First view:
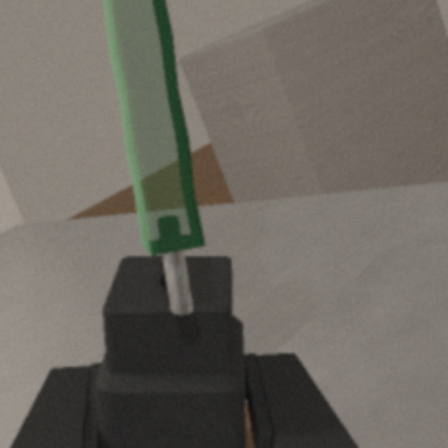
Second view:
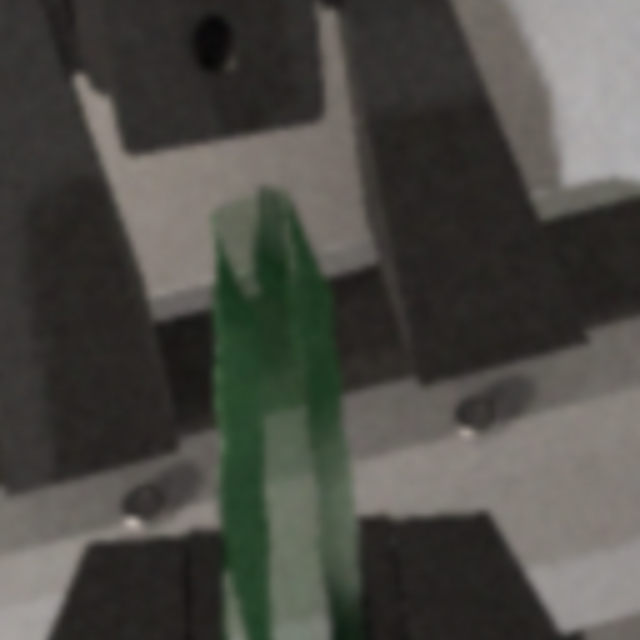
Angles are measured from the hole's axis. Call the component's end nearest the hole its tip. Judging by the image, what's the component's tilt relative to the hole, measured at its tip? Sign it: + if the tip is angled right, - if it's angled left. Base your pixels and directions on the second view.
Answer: 6°

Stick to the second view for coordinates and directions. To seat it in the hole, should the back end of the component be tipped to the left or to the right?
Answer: right

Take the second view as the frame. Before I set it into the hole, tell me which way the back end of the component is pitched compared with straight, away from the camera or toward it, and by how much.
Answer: Toward the camera by 11°

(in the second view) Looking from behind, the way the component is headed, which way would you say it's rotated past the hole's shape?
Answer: Counterclockwise.

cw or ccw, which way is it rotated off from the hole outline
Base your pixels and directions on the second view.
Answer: ccw

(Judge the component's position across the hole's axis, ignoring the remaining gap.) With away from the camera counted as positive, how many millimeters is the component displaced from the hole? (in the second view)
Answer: 14.3 mm

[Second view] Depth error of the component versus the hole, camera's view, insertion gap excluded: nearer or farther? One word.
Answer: farther
